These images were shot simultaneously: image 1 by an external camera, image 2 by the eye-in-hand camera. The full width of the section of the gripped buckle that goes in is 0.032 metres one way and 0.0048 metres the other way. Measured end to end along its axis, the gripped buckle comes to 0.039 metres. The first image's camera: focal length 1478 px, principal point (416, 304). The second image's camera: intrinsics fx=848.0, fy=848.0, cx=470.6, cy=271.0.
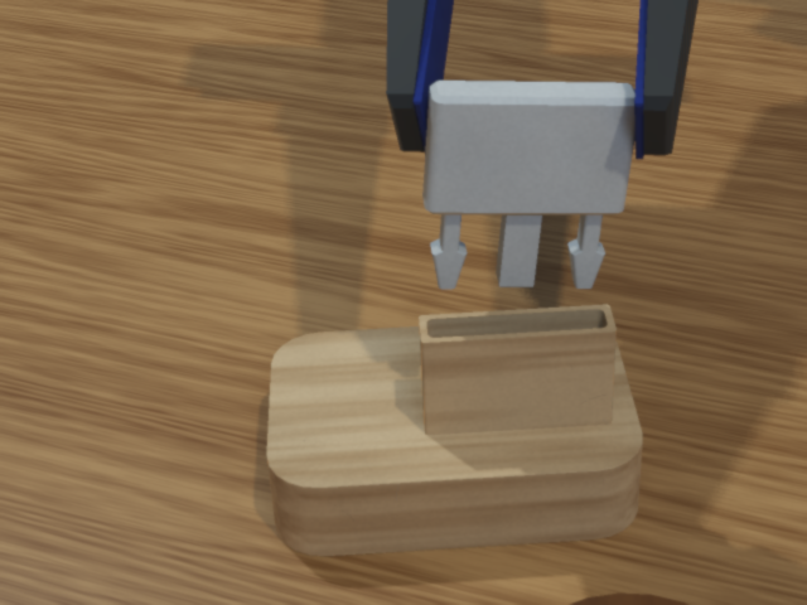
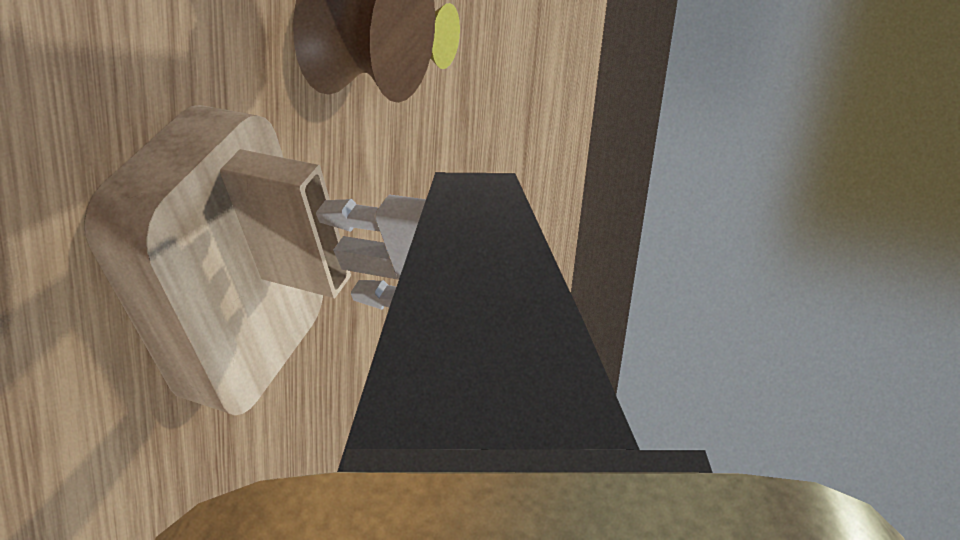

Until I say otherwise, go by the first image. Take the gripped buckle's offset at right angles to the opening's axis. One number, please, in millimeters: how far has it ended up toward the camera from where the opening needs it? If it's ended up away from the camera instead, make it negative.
-4.4 mm

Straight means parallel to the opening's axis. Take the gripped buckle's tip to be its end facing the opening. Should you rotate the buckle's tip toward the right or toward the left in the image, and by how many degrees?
Toward the right, 5°

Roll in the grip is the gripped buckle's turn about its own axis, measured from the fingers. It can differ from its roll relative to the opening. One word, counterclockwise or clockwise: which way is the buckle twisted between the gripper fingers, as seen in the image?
counterclockwise

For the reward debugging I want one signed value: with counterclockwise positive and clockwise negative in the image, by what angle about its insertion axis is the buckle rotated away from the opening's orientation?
2°

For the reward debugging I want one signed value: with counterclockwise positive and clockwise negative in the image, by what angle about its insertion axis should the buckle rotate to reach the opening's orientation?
-2°

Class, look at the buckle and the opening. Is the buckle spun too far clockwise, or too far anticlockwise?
anticlockwise
